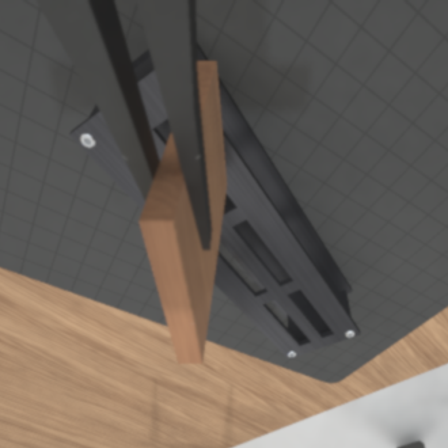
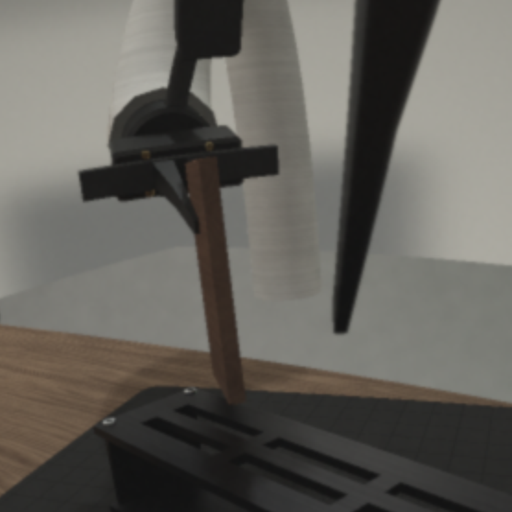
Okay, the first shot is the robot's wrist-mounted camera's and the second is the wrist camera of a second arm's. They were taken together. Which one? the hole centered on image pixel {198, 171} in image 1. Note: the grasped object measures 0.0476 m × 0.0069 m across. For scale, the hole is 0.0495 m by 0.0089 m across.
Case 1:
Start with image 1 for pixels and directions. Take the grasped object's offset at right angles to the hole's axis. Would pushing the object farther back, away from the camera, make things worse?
No
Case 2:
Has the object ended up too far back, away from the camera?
No
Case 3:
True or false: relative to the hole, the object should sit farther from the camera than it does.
True
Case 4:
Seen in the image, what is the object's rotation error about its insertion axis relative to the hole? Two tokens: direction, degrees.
clockwise 30
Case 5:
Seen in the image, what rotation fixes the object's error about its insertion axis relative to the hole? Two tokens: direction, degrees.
anticlockwise 30
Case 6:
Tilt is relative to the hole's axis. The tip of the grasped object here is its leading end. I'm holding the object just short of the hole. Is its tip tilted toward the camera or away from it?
Away from the camera.
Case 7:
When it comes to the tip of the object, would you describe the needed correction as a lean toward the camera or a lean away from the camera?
Toward
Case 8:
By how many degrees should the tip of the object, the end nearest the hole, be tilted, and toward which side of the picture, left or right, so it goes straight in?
2° to the left
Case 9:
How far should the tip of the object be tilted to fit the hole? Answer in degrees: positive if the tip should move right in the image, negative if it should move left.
-2°
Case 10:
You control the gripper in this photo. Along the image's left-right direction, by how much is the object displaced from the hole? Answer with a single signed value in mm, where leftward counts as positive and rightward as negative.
-3.5 mm
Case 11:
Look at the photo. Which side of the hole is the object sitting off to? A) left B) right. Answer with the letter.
B
